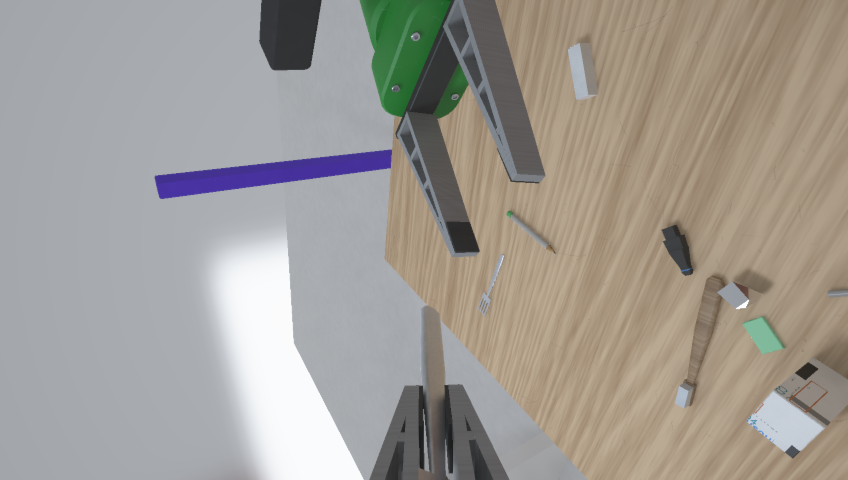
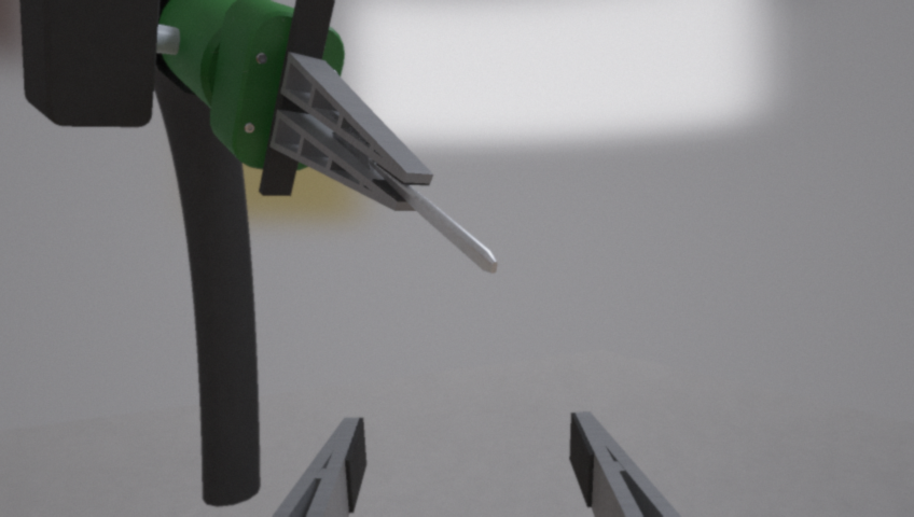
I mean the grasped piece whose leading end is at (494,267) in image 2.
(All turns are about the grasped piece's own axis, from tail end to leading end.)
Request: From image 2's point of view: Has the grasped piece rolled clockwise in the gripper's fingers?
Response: No
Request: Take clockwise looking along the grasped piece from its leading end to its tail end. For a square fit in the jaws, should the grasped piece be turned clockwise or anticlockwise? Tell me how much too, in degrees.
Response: 27° clockwise
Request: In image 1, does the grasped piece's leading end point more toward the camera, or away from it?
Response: Away
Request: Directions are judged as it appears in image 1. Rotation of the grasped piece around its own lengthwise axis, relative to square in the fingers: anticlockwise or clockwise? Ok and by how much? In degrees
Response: 27° clockwise
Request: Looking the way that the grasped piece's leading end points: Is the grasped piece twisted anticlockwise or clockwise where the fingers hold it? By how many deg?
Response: 27° clockwise
